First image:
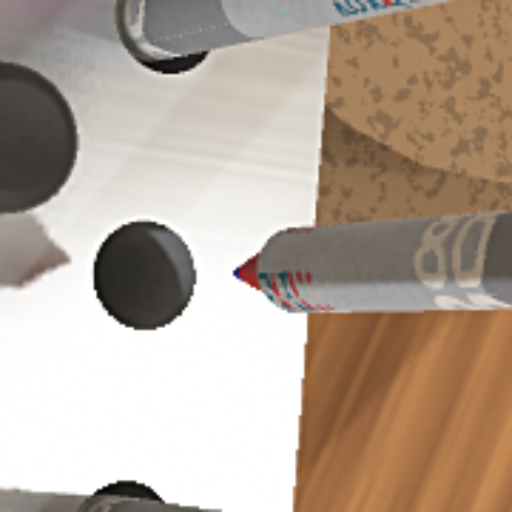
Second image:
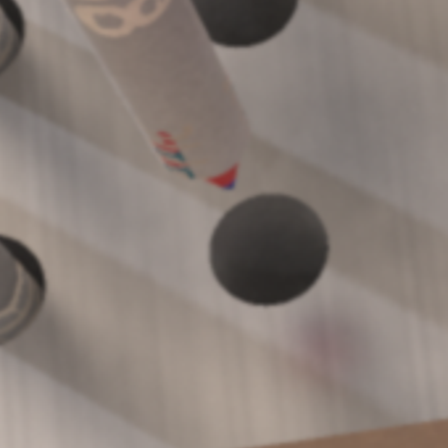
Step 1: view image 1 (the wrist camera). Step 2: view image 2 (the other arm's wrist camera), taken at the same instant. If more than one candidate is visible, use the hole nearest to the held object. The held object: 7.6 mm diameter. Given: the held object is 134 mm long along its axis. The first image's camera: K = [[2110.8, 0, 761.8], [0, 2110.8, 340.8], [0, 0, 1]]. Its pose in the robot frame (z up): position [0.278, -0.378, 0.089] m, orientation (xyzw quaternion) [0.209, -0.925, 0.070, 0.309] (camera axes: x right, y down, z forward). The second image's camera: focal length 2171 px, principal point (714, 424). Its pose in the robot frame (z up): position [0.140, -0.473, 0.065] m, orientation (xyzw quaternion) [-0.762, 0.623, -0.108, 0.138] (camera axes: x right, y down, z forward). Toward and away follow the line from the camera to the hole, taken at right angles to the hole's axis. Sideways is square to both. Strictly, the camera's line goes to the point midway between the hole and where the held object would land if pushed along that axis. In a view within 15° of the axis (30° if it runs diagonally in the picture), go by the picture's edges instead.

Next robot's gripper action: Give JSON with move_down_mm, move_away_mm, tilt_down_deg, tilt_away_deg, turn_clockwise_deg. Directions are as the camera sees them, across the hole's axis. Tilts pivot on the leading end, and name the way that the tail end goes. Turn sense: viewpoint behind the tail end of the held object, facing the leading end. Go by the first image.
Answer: {"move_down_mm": -0.1, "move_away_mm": -0.7, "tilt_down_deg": 0, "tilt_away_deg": 0, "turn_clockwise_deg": 0}
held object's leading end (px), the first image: (236, 273)
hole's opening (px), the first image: (145, 275)
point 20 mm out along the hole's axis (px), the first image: (244, 272)
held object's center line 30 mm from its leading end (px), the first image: (414, 264)
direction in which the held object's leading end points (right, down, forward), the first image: [-0.67, 0.00, 0.74]
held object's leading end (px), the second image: (229, 185)
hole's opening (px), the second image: (268, 249)
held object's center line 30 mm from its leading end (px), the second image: (140, 23)
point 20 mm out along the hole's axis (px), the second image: (221, 164)
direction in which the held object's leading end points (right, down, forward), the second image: [-0.01, 0.27, 0.96]
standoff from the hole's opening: 17 mm
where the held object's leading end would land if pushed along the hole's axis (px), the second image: (269, 256)
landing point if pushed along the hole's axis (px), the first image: (151, 276)
